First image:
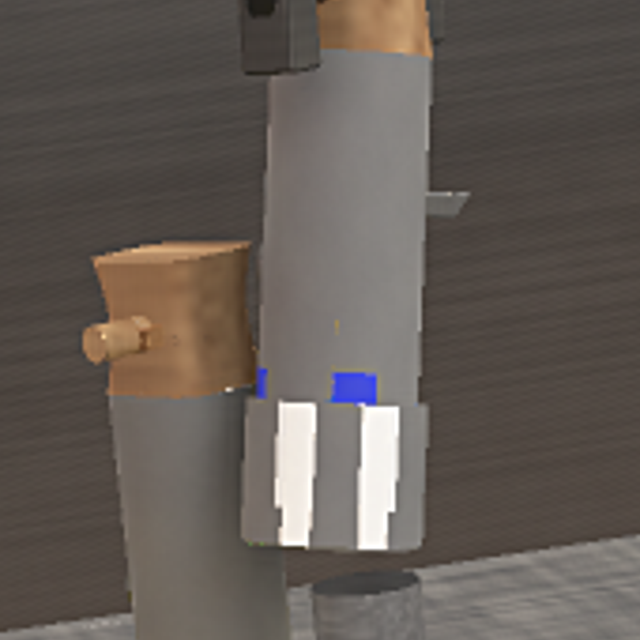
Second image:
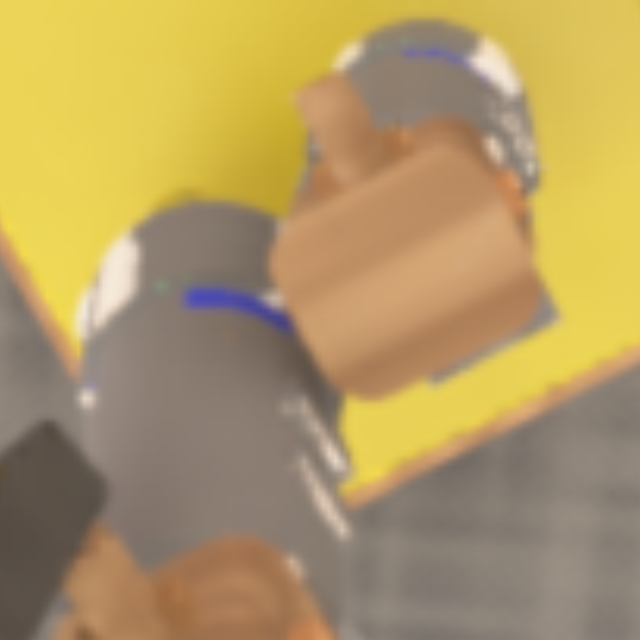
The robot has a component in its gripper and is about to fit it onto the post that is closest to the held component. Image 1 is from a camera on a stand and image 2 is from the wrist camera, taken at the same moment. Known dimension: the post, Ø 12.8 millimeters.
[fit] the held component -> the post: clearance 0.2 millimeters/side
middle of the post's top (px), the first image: [365, 583]
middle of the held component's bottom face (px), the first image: [331, 543]
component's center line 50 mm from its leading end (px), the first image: [348, 115]
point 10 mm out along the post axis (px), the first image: [356, 498]
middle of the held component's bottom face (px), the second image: [214, 317]
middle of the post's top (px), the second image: [152, 327]
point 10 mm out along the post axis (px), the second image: [137, 354]
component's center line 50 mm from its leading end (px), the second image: [202, 605]
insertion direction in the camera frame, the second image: [0.02, -0.34, 0.94]
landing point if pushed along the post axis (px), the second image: [218, 307]
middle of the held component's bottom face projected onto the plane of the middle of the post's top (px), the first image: [334, 577]
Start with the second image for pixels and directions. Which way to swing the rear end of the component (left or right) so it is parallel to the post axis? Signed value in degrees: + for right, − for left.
-4.4
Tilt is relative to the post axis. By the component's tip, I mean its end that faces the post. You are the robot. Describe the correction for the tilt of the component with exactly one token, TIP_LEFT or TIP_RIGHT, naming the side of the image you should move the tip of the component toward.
TIP_RIGHT
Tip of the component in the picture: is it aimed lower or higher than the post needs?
higher
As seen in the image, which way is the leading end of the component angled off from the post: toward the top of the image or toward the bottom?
top
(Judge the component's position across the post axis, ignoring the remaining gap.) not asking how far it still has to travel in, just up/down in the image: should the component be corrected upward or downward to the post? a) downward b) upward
a
